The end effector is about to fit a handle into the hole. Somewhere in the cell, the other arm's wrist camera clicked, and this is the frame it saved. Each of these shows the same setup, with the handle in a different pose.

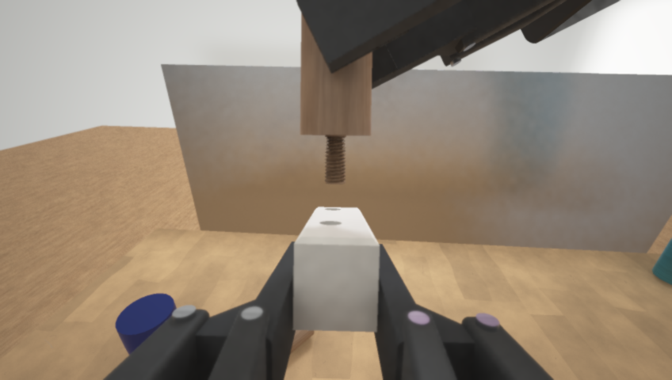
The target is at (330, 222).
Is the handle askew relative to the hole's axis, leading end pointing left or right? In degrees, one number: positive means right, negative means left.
1
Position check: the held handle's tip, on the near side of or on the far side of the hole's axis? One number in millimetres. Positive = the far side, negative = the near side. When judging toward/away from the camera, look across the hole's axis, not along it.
0
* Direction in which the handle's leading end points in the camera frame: [-0.01, 0.98, 0.20]
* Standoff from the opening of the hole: 15 mm

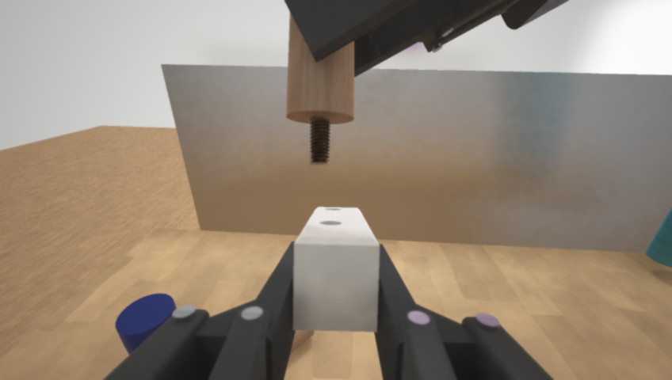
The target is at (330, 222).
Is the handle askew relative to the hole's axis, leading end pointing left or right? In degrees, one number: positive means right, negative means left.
0
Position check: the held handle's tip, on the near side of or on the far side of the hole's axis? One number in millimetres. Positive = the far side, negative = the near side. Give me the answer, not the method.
2
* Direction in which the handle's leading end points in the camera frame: [-0.02, 1.00, 0.07]
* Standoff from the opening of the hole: 22 mm

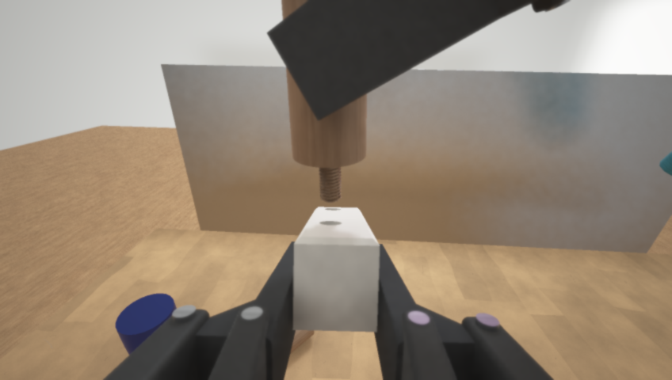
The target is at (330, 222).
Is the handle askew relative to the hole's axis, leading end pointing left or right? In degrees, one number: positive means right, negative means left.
3
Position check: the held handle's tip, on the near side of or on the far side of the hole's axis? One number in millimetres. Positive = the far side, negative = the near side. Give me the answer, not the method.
0
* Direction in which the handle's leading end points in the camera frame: [0.02, 0.89, 0.46]
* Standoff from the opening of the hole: 10 mm

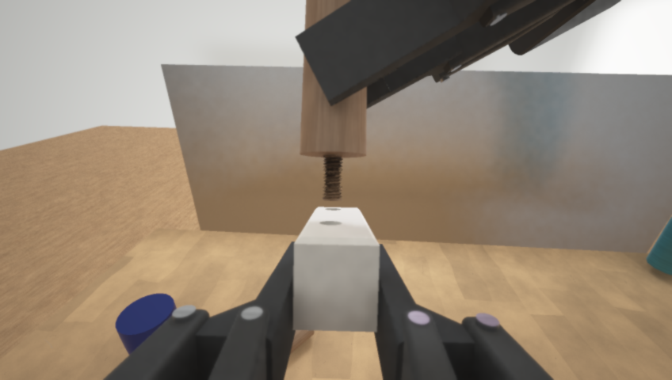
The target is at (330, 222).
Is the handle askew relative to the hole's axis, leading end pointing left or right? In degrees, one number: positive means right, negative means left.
0
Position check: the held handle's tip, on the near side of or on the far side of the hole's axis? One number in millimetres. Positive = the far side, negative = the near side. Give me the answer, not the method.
3
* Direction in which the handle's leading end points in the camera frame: [-0.02, 1.00, 0.04]
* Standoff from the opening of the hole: 8 mm

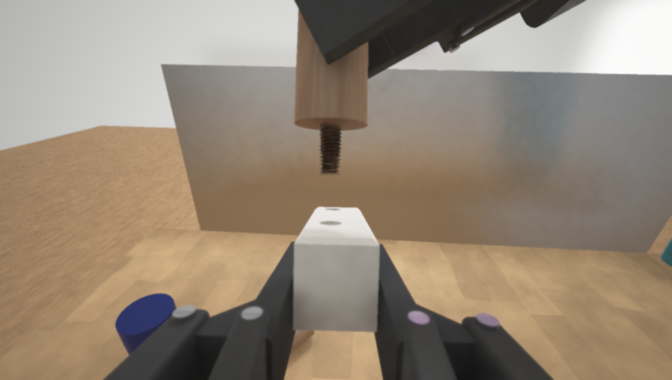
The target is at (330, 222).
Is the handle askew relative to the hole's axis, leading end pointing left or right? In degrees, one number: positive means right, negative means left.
0
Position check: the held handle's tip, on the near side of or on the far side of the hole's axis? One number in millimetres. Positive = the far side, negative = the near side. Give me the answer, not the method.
-5
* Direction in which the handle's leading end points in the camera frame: [-0.02, 1.00, 0.07]
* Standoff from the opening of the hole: 18 mm

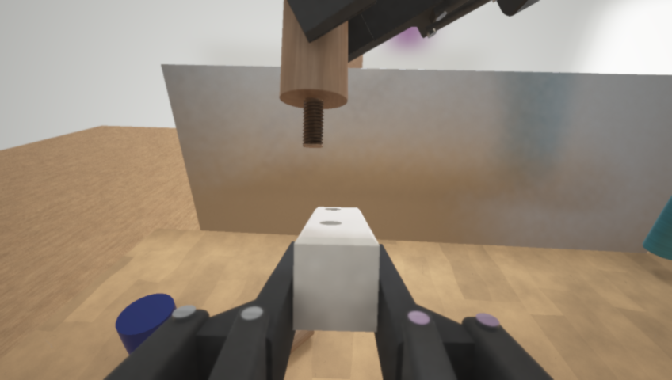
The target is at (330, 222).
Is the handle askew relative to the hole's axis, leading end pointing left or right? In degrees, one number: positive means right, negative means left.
0
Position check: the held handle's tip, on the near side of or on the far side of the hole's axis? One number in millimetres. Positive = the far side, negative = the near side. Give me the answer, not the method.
3
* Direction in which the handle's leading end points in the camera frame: [-0.03, 1.00, 0.04]
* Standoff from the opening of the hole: 28 mm

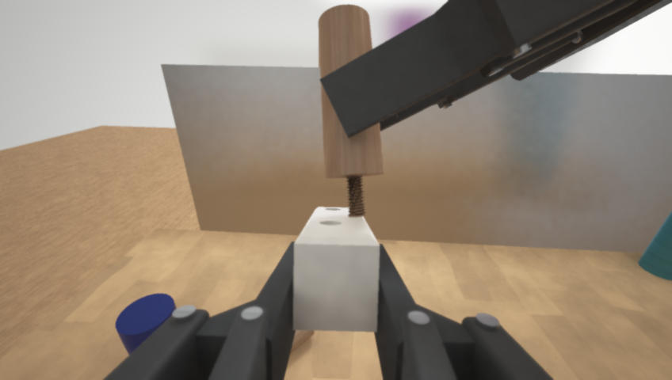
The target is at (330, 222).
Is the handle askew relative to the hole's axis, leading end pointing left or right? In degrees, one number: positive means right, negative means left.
5
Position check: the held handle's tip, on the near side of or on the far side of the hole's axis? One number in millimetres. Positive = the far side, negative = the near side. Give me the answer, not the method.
14
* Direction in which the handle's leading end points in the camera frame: [0.07, 1.00, -0.01]
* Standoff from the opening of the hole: 1 mm

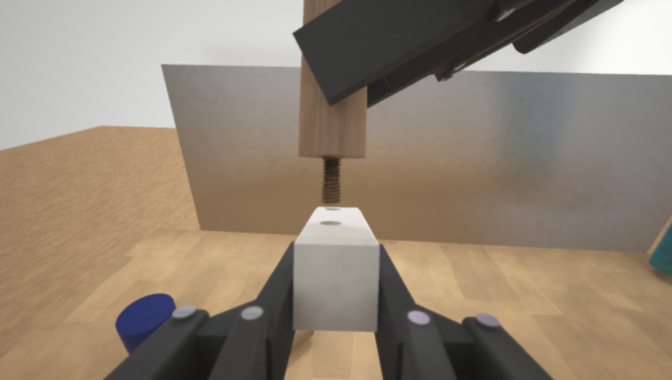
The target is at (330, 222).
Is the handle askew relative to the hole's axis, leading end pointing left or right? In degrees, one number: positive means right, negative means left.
0
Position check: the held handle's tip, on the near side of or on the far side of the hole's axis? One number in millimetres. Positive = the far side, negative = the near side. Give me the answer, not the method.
0
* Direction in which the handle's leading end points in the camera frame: [-0.02, 1.00, 0.07]
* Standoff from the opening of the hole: 7 mm
